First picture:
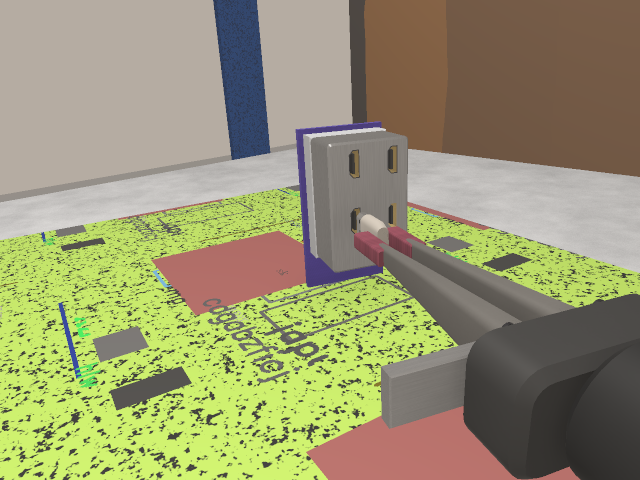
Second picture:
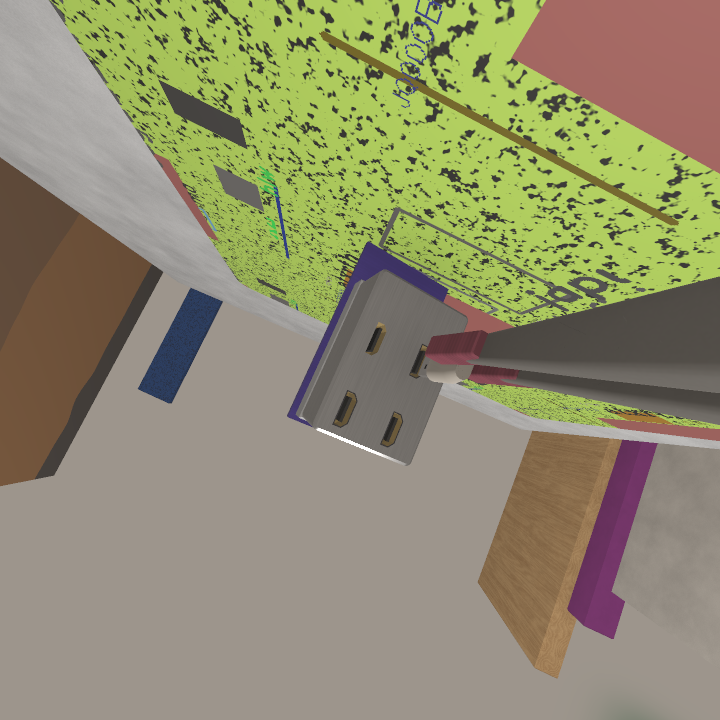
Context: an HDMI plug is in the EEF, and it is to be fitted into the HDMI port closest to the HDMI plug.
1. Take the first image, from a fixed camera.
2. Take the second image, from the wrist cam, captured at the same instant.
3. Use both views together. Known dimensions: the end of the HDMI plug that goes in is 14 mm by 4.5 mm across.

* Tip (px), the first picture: [360, 224]
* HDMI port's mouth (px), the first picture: [355, 221]
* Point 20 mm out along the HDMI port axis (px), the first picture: [370, 231]
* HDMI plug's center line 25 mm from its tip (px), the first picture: [379, 237]
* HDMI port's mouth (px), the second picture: [421, 362]
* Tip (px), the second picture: [427, 362]
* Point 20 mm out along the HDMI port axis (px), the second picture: [444, 362]
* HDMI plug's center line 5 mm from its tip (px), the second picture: [433, 362]
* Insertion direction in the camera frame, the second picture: [-0.31, 0.00, 0.95]
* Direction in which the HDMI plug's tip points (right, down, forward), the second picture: [-0.31, 0.00, 0.95]
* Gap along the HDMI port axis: 6.3 mm
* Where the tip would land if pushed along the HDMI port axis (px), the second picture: [421, 362]
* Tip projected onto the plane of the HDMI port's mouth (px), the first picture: [355, 221]
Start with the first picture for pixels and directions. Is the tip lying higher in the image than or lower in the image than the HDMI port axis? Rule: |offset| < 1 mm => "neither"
neither
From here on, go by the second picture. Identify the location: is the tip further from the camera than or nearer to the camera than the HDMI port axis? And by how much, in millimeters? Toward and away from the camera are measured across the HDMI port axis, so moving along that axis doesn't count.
Nearer, 0.1 mm
